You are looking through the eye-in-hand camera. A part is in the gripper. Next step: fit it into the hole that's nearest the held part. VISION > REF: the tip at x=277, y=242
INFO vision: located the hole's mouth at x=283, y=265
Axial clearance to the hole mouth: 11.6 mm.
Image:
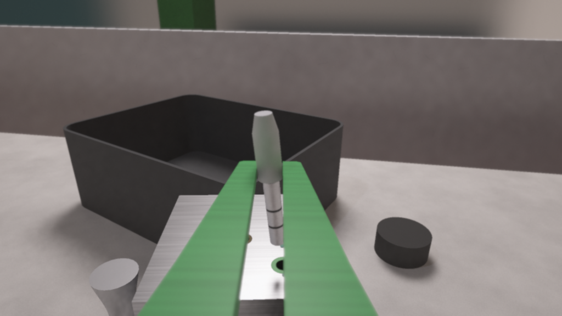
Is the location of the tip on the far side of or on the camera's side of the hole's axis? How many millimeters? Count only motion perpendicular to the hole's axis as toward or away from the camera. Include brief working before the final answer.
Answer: Tip at x=277, y=242, hole at x=283, y=265
Gap along the axis ≈ 11.6 mm
Pushed straight in, it lands at x=277, y=265
Its miss has a component of 0.2 px towards the camera
Scale that way ≈ 1.6 px/mm
Offset = 0.2 / 1.6 = 0.1 mm
Answer: Camera's side, 0.1 mm
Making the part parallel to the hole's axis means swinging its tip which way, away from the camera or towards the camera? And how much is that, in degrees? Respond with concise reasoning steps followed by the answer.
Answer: If it were straight, the part would be seen about 53° from end-on
It's seen about 53° from end-on
Its back end leans 53 - 53 = 0°
Answer: 0 degrees
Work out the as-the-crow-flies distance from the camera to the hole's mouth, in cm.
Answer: 15.5 cm
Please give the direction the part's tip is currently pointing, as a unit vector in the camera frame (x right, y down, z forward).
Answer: [0.09, 0.91, 0.40]
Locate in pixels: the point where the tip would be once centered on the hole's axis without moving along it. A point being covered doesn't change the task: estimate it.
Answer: x=284, y=242
